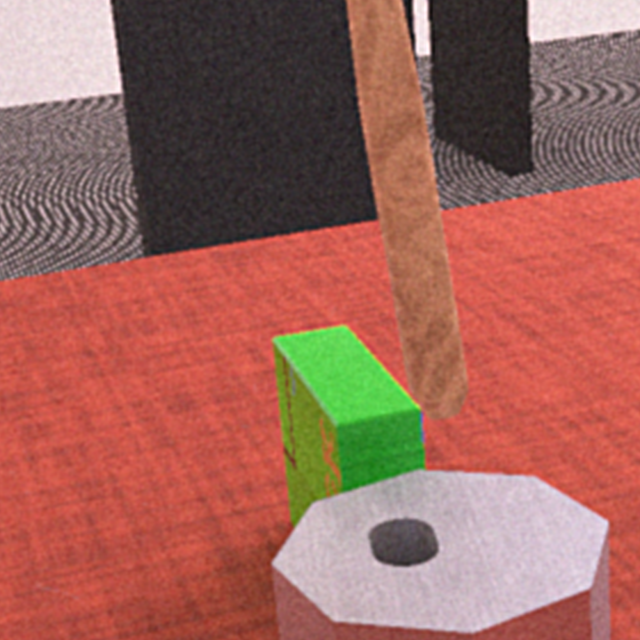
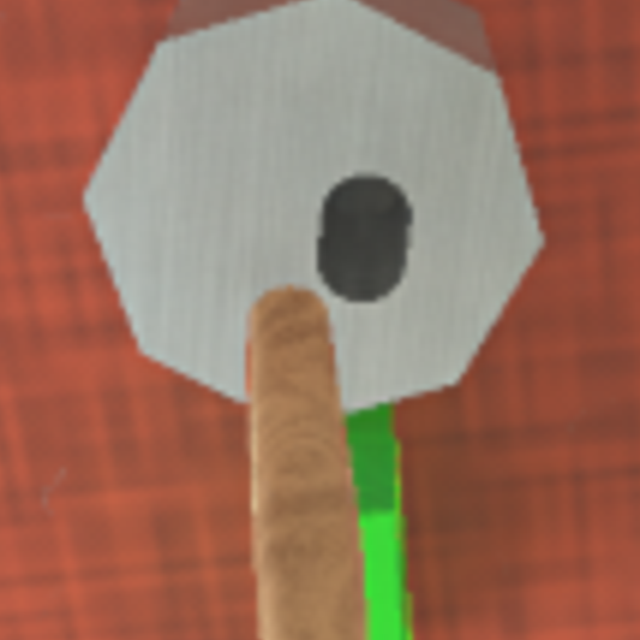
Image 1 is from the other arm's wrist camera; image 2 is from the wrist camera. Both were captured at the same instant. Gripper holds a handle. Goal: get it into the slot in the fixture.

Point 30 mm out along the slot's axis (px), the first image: [391, 376]
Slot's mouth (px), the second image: [363, 239]
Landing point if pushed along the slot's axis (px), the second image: [292, 267]
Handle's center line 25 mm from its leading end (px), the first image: [417, 265]

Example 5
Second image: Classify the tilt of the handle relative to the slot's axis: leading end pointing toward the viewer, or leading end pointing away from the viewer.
Toward

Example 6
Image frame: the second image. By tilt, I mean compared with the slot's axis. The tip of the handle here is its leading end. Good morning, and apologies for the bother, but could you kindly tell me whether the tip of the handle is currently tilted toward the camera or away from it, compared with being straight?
Toward
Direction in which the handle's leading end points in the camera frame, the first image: [0.16, 0.94, 0.30]
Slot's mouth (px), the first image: [403, 541]
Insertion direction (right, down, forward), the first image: [0.05, 0.93, 0.37]
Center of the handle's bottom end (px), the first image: [442, 410]

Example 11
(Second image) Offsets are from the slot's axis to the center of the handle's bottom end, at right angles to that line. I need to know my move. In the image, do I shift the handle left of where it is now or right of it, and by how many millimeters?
Right of it, 8.6 mm

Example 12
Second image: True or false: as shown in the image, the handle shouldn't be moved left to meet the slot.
True
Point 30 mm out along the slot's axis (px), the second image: [363, 327]

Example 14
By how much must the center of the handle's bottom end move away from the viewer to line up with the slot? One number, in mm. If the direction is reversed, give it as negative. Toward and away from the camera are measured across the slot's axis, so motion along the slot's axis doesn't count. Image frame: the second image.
-4.3

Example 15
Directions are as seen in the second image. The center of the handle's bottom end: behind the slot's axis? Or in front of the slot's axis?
Behind
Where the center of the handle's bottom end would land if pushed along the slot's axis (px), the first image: [448, 523]

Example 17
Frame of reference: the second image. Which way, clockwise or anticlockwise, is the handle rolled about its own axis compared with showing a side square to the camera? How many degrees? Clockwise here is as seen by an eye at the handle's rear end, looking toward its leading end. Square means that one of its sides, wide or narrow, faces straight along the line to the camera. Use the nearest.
8 degrees clockwise
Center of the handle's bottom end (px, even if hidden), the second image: [286, 329]

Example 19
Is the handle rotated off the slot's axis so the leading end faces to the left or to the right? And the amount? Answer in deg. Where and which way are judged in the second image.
5 degrees left

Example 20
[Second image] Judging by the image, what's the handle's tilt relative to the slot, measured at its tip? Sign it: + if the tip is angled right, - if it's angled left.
-5°

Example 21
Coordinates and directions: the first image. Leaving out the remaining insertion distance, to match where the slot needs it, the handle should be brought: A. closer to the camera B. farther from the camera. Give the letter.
A
